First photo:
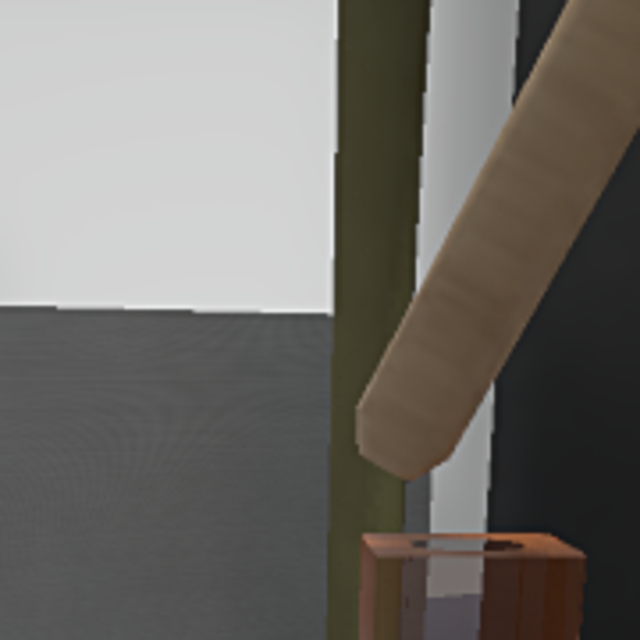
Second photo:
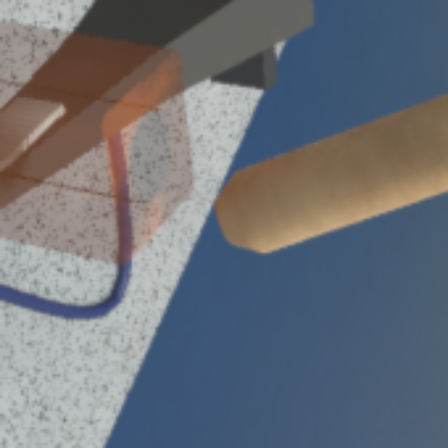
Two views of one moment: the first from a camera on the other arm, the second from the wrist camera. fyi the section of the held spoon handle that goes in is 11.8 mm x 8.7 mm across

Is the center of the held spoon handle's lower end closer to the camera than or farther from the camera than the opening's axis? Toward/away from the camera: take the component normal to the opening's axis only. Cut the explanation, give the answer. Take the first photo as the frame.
Closer
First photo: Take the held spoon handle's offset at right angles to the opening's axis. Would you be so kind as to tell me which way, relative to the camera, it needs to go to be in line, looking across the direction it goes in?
Away from the camera
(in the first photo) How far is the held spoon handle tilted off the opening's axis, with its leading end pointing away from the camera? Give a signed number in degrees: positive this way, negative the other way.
6.9
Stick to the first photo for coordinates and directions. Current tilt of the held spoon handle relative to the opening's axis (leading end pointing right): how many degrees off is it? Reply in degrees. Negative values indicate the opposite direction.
-27.3
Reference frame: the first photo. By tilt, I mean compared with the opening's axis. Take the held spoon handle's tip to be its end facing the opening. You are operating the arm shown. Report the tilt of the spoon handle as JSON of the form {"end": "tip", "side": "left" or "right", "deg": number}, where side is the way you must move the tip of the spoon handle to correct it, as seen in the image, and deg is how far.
{"end": "tip", "side": "right", "deg": 27.3}
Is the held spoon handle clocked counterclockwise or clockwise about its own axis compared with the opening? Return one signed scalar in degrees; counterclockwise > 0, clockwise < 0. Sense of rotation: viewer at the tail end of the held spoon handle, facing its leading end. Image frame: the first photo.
-17.3
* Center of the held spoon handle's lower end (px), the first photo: [386, 464]
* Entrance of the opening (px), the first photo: [467, 544]
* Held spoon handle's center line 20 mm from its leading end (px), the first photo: [479, 293]
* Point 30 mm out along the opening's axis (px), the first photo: [483, 265]
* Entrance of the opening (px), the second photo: [151, 156]
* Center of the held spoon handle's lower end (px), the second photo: [228, 220]
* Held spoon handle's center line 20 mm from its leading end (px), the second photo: [354, 175]
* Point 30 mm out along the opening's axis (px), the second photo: [358, 196]
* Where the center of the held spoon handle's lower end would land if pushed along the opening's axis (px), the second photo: [169, 207]
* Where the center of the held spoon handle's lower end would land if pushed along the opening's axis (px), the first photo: [383, 547]
